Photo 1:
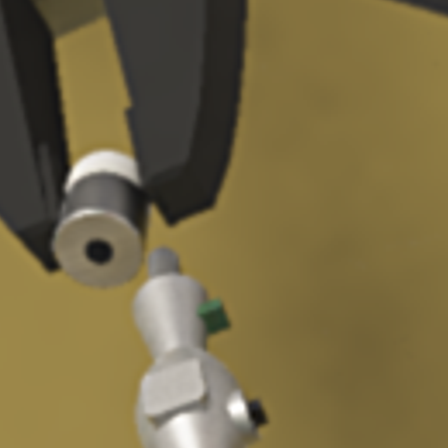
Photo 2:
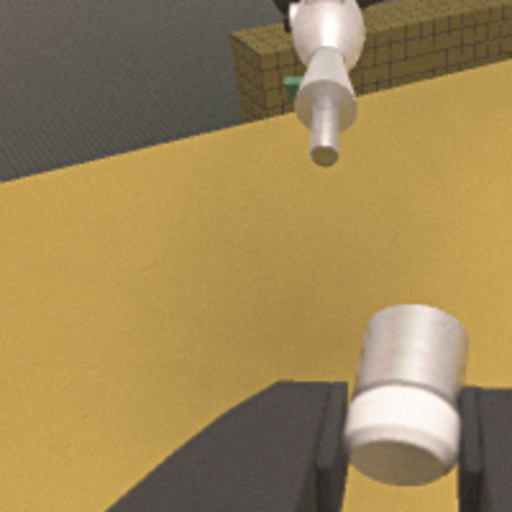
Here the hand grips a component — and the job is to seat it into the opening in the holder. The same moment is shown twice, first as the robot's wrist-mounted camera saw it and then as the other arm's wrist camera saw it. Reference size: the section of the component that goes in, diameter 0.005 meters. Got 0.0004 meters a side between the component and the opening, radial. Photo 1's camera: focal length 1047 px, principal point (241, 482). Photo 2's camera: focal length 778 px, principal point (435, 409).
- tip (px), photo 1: (162, 260)
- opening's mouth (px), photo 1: (99, 251)
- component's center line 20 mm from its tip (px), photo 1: (176, 332)
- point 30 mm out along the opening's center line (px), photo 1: (79, 349)
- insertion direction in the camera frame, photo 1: [0.01, -0.71, 0.71]
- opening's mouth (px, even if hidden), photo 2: (417, 337)
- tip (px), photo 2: (324, 156)
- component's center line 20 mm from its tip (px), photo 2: (326, 88)
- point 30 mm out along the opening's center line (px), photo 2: (437, 211)
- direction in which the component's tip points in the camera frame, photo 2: [0.06, 0.82, -0.56]
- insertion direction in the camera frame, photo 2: [-0.11, 0.83, -0.55]
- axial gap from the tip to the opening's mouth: 29.3 mm
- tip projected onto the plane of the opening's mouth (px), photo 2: (288, 280)
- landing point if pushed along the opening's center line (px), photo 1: (173, 168)

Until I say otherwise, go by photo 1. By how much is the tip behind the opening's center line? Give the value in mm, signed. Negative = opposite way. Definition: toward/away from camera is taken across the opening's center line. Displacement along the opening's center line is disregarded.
-20.0

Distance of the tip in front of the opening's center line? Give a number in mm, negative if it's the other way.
20.0

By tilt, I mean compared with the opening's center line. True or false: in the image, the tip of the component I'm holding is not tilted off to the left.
False

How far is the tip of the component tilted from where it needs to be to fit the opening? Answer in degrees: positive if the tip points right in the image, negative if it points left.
-9°

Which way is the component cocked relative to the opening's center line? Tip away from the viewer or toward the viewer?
away

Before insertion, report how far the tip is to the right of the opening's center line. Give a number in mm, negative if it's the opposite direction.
10.9

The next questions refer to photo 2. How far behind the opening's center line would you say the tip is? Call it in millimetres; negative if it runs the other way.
-6.5

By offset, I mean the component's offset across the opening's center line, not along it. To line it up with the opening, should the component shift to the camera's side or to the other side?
the other side
